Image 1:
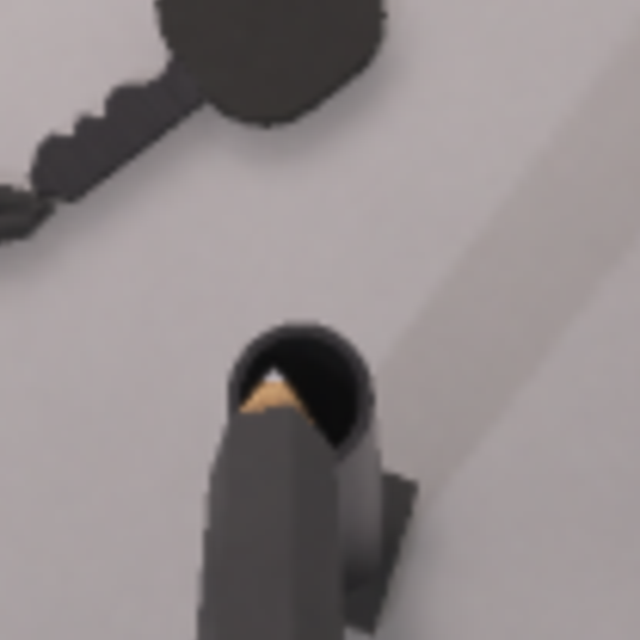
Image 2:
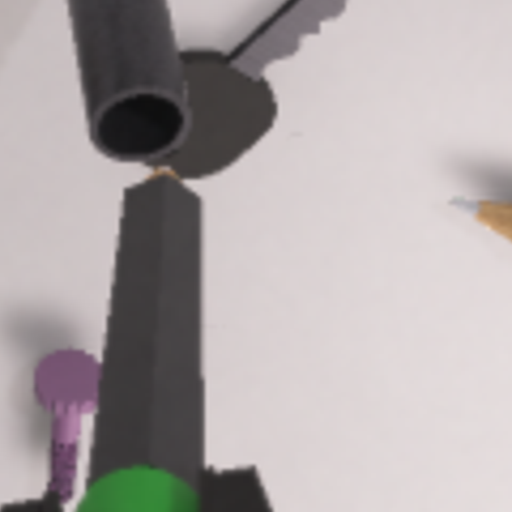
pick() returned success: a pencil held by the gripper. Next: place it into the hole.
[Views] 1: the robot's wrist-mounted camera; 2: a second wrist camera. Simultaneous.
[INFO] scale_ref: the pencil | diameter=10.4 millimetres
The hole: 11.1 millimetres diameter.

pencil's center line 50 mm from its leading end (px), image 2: (155, 297)
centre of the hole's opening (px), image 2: (140, 125)
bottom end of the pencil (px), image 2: (163, 169)
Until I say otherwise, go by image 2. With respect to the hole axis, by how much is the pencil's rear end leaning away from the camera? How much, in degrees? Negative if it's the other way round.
-32
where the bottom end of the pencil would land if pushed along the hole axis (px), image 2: (153, 118)
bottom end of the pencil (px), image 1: (274, 379)
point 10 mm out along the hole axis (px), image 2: (150, 182)
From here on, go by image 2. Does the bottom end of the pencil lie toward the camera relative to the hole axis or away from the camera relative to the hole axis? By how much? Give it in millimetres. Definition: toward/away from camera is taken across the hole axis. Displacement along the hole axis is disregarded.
toward, 1 mm
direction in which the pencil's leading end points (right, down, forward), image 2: [0.10, -0.41, 0.91]
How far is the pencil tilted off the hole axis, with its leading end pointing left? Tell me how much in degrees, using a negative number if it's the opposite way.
-4
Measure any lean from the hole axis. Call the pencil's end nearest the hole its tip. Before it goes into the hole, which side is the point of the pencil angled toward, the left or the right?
It's angled toward the right.
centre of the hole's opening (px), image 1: (300, 397)
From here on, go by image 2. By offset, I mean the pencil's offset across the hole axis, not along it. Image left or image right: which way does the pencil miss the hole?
Image right
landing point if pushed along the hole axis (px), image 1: (279, 405)
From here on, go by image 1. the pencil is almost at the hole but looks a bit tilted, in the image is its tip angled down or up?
its tip is angled up.
